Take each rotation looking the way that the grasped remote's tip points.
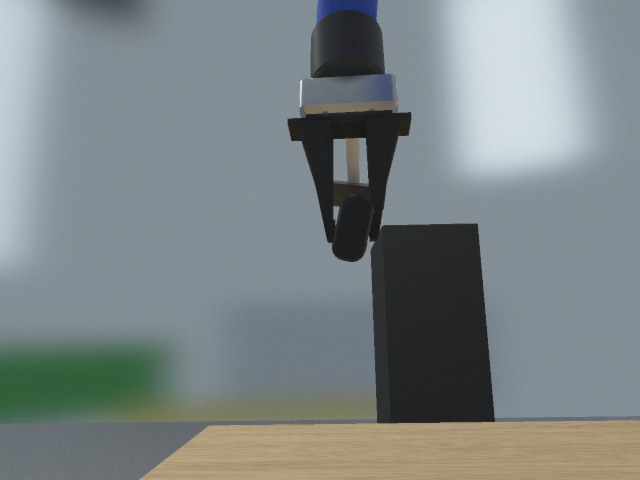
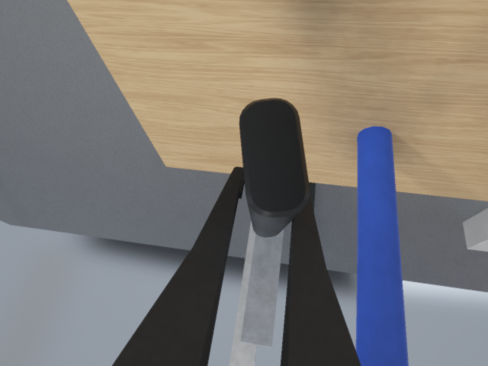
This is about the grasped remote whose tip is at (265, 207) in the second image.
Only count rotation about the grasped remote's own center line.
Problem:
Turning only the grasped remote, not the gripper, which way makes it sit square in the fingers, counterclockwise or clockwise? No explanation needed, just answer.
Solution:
Clockwise

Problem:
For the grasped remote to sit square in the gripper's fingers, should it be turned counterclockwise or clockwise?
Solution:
Clockwise
